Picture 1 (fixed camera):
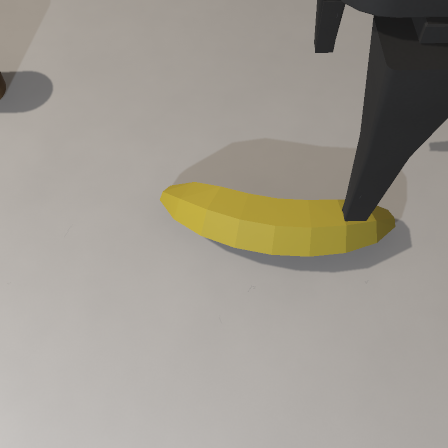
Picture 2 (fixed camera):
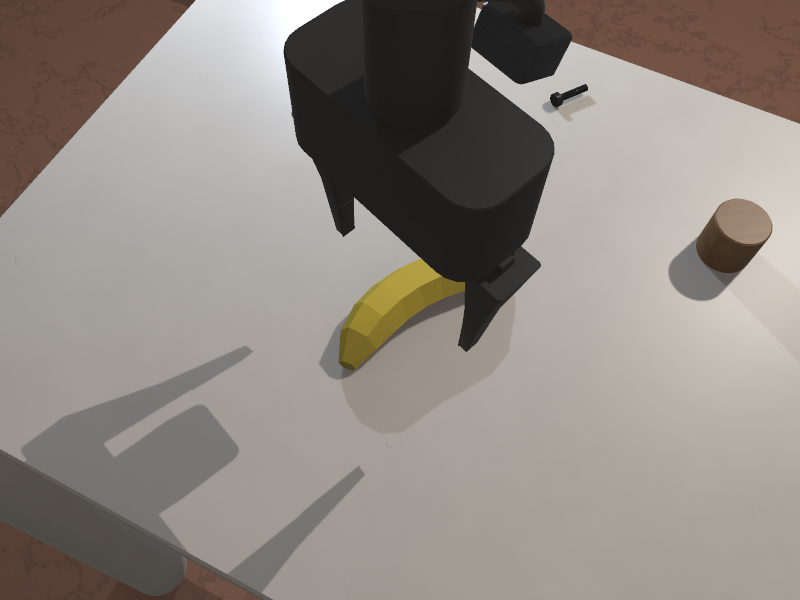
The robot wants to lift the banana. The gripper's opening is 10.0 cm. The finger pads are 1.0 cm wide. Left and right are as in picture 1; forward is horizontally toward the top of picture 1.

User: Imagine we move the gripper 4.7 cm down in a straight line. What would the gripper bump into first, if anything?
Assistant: Nothing
